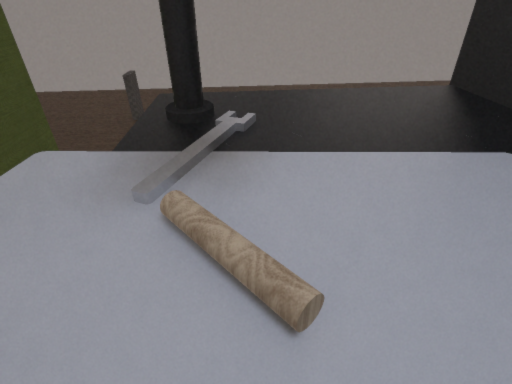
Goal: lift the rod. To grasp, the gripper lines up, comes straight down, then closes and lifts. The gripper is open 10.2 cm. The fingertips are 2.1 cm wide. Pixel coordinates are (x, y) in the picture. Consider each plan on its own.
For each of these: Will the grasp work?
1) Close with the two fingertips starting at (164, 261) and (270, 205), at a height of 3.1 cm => No
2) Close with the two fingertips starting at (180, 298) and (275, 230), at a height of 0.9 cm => Yes
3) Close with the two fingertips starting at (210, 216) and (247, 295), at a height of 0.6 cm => No
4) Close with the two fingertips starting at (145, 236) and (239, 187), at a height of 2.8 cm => No
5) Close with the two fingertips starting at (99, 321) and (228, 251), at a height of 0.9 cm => No
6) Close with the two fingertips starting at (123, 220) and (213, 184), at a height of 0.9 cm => No
